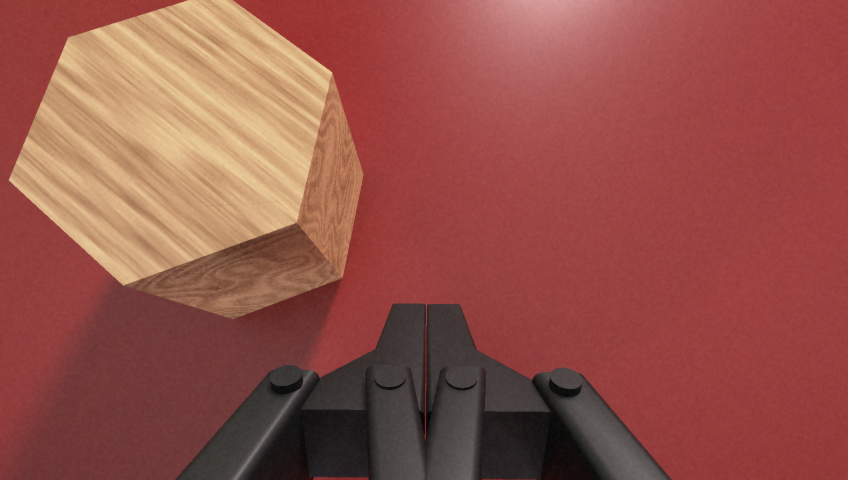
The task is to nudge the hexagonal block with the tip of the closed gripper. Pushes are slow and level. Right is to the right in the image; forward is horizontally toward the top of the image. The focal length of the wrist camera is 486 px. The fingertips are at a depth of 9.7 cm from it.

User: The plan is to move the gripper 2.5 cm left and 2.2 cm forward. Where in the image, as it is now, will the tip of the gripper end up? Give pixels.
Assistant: (309, 229)

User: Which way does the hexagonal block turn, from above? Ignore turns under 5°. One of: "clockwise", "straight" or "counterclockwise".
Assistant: straight

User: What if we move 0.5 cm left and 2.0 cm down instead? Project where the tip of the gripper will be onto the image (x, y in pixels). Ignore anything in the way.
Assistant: (405, 340)

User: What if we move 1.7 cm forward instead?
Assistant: (426, 248)

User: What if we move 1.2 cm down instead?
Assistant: (426, 337)
